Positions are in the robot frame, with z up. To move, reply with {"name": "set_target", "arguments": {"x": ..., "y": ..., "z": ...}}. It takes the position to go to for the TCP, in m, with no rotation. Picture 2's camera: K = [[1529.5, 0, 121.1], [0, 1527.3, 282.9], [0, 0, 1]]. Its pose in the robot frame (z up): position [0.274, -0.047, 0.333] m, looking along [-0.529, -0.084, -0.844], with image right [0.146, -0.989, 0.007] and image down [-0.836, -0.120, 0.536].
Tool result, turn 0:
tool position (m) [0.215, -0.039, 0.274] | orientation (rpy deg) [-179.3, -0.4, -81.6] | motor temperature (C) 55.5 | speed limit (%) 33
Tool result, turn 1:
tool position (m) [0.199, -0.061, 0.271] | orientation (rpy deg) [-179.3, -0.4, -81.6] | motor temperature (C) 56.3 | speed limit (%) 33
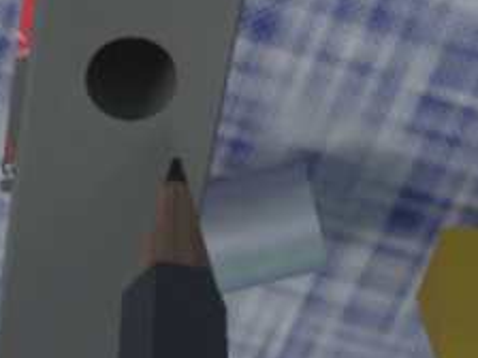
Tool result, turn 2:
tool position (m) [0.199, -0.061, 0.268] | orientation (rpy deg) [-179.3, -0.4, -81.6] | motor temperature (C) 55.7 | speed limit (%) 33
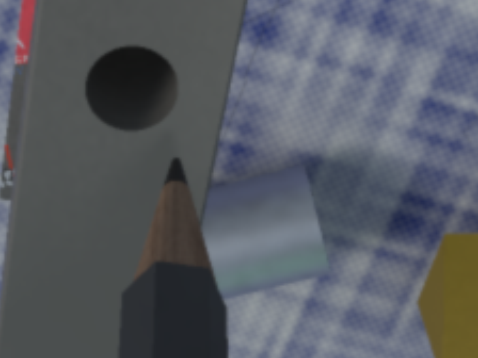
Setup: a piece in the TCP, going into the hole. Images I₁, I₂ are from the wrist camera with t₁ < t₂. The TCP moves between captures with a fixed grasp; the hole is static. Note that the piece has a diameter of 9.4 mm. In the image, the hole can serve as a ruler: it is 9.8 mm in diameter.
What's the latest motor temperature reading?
55.7 C
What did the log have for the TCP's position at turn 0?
[0.215, -0.039, 0.274]
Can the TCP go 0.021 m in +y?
{"name": "set_target", "arguments": {"x": 0.199, "y": -0.040, "z": 0.268}}
